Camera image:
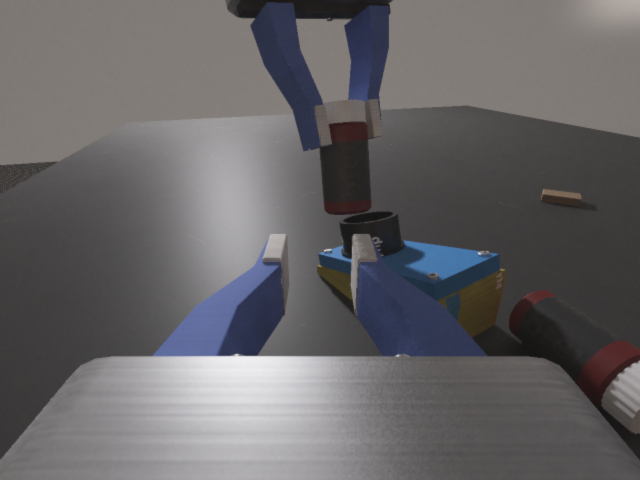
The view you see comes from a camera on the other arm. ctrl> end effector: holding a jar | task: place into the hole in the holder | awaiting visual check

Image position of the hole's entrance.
(368, 216)
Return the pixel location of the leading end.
(348, 211)
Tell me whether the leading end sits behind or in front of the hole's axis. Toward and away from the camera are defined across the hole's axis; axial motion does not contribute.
in front
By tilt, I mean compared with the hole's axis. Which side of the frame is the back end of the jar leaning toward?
Right
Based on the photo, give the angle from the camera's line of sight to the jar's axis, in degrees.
82°
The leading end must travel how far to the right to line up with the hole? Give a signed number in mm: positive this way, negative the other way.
13
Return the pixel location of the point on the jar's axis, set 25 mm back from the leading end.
(345, 172)
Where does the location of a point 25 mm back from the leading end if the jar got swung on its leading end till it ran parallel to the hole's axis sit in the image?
(342, 172)
